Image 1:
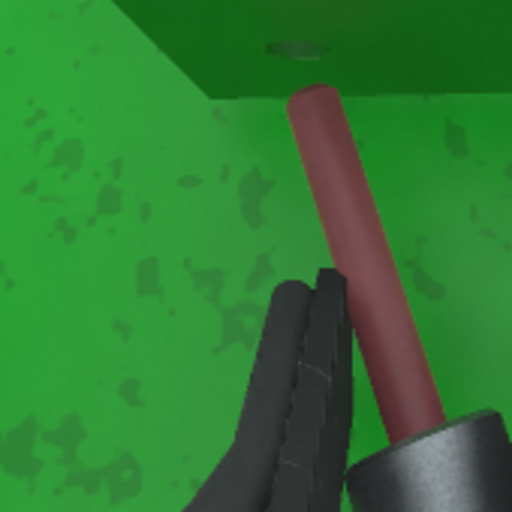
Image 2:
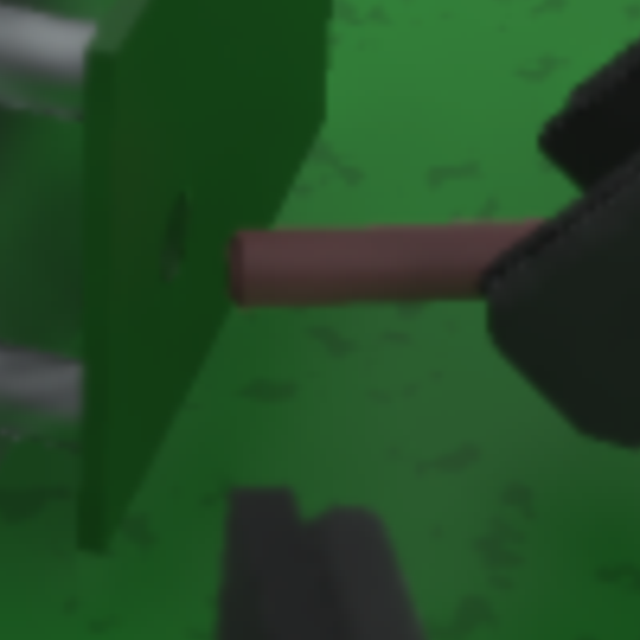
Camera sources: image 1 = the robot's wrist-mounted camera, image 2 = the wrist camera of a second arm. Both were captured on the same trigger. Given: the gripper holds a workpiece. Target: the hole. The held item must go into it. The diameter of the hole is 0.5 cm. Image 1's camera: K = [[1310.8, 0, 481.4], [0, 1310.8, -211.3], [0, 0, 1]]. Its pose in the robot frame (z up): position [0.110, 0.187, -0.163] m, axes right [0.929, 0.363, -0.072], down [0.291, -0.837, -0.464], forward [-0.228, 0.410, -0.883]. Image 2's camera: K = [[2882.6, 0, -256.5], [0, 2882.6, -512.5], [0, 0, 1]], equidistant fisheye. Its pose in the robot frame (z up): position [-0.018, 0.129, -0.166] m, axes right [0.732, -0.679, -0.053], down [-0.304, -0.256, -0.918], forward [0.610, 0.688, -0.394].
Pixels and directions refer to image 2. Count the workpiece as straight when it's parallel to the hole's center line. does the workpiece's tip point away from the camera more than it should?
no

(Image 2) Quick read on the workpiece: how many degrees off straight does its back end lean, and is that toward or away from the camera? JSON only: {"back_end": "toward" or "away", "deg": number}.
{"back_end": "away", "deg": 16}

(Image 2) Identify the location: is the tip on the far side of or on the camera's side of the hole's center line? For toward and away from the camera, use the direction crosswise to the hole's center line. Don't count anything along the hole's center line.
far side

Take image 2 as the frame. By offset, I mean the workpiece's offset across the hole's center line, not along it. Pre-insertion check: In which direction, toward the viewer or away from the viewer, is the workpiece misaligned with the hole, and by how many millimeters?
Away from the viewer, 1.9 mm

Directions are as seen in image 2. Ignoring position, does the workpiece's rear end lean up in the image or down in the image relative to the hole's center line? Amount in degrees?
up, 14 degrees

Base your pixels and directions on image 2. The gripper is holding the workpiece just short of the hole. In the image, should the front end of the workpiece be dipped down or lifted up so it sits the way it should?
up

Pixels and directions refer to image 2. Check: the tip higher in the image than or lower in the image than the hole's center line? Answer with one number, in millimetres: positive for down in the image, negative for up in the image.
1.2

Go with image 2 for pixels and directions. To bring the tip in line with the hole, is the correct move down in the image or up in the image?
up

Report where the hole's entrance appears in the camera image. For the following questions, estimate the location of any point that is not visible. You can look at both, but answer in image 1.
[297, 50]

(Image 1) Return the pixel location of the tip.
[308, 91]

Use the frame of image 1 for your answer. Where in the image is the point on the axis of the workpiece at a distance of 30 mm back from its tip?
[436, 486]

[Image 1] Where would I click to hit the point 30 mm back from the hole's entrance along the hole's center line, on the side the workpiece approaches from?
[270, 473]

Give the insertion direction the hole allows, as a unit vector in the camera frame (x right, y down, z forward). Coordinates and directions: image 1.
[0.00, -0.89, 0.47]

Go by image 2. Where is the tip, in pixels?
[227, 269]

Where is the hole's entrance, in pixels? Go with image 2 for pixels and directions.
[175, 237]

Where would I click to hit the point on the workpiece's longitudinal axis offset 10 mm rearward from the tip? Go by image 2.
[408, 263]

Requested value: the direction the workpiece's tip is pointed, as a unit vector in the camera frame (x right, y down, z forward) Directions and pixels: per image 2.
[-0.99, 0.03, 0.10]

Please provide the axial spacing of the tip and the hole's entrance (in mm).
2.8 mm

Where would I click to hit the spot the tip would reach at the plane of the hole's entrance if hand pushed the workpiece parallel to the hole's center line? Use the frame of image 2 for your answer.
[178, 259]

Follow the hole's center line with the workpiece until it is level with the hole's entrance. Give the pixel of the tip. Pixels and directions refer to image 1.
[310, 57]
